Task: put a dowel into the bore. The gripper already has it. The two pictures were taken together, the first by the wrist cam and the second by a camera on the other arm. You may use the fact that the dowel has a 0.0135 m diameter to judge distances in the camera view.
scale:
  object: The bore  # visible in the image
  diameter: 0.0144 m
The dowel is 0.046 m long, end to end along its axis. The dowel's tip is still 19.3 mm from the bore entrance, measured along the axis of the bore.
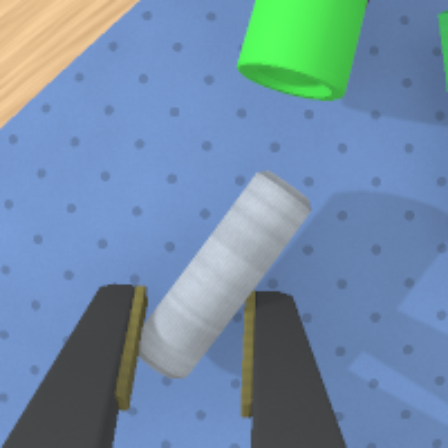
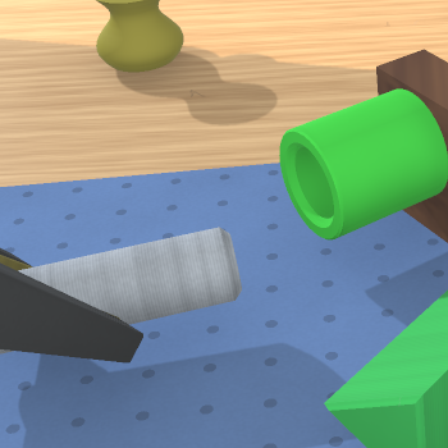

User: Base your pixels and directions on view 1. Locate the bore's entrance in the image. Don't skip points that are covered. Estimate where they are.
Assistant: [290, 83]
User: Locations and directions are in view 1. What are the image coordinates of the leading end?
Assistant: [288, 185]
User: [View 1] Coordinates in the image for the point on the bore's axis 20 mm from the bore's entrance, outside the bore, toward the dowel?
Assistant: [263, 180]
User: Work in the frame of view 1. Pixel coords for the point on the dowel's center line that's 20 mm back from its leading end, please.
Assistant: [230, 265]
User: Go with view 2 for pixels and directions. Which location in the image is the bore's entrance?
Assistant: [309, 185]
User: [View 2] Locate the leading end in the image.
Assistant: [235, 261]
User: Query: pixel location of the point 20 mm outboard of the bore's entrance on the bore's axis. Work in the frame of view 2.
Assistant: [214, 224]
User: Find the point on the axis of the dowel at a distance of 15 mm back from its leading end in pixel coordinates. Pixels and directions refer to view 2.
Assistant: [152, 280]
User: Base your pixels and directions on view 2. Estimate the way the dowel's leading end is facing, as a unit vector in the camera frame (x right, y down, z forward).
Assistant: [0.96, -0.21, 0.19]
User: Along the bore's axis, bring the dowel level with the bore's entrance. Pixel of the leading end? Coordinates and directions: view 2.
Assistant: [326, 223]
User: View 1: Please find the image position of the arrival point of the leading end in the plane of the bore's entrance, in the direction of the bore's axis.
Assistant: [312, 95]
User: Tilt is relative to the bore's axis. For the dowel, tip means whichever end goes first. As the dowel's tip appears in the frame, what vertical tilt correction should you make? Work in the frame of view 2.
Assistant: Tip tilted up
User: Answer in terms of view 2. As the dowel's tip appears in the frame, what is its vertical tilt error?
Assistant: Tip tilted down
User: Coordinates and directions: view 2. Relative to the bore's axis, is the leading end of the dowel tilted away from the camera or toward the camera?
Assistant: toward
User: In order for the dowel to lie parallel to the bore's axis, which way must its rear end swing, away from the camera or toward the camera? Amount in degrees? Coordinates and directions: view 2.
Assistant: toward, 18 degrees
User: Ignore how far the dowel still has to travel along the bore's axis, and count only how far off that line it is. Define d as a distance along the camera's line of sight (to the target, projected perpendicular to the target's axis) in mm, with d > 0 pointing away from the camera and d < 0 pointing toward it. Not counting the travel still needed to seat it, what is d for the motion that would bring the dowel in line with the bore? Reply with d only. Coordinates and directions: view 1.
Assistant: -5.9
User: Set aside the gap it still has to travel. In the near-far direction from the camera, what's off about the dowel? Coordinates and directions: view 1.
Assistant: It's too far from the camera.
